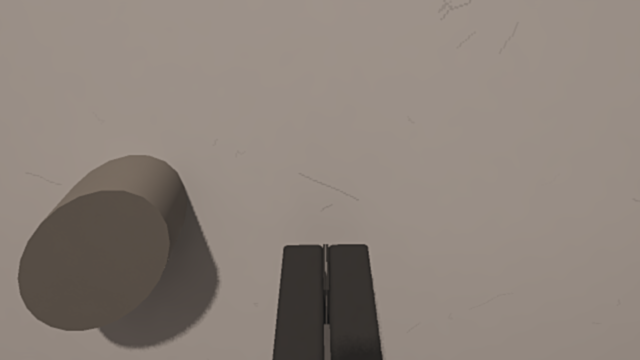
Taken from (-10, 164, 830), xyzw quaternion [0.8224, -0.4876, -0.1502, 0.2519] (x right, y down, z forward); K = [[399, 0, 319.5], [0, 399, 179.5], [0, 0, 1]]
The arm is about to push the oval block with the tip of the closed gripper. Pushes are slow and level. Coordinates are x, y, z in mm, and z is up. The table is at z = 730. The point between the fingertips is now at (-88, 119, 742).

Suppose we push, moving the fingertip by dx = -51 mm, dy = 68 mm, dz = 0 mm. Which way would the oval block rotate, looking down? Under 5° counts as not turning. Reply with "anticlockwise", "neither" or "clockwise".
clockwise

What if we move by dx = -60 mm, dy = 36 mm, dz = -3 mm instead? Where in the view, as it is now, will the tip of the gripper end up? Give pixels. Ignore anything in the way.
(160, 324)
